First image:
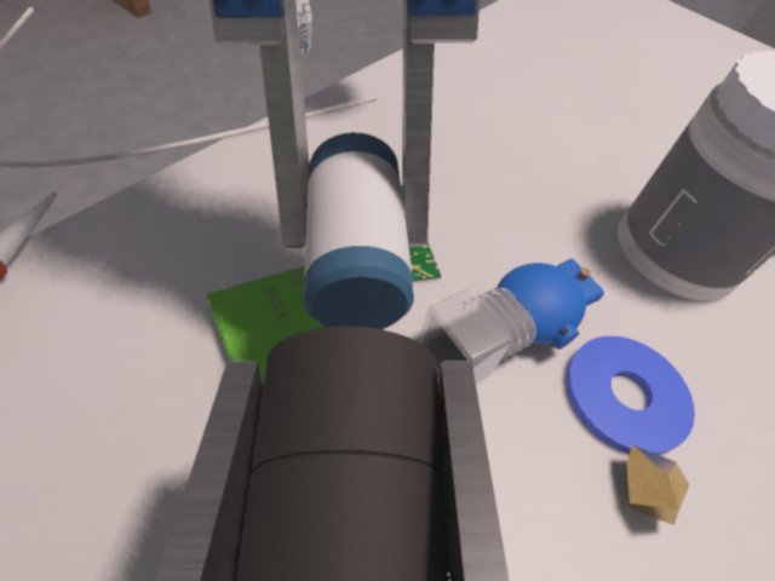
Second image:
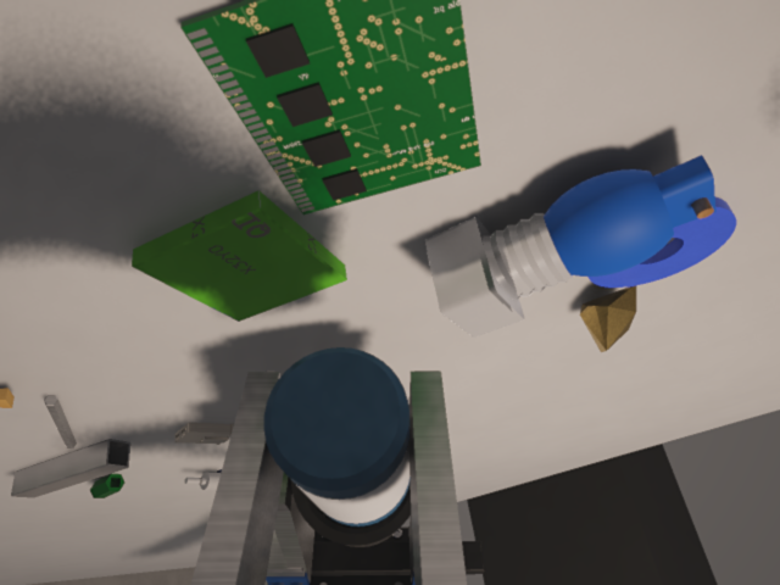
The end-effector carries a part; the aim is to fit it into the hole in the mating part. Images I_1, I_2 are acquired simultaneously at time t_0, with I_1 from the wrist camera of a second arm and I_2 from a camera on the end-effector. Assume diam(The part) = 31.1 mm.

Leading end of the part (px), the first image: [359, 307]
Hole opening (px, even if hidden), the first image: [352, 368]
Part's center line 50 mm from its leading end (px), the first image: [354, 187]
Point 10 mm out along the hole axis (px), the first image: [353, 335]
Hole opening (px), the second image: [357, 472]
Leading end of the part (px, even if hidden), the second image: [360, 472]
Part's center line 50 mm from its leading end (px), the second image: [341, 426]
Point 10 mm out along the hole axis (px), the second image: [356, 468]
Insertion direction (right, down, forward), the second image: [-0.03, 0.44, 0.90]
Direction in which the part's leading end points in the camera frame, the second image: [0.04, 0.50, 0.87]
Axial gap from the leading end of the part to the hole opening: 17.7 mm
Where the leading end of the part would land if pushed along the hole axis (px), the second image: [361, 479]
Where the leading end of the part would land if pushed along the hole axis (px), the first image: [357, 364]

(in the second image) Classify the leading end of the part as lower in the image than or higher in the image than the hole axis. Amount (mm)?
Lower, 2.2 mm

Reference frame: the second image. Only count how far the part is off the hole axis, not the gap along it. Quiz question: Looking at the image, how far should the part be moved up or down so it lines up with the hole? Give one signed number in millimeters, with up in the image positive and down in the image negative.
+2.2 mm

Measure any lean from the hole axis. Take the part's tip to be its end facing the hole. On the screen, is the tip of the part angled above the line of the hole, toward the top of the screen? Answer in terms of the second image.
No

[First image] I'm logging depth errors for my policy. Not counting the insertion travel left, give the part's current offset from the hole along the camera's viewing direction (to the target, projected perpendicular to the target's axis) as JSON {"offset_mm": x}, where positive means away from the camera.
{"offset_mm": -2.3}

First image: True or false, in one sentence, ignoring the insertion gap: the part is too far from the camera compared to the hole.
False, it is not too far from the camera.

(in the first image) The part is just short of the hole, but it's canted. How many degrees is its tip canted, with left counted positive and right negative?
-3°

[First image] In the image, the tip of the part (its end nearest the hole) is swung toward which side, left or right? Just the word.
right
